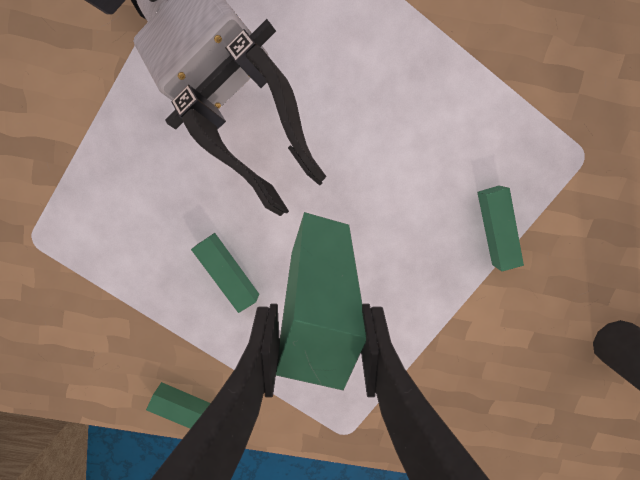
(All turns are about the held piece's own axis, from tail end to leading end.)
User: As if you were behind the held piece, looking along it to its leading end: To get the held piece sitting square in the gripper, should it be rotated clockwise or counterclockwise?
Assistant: counterclockwise
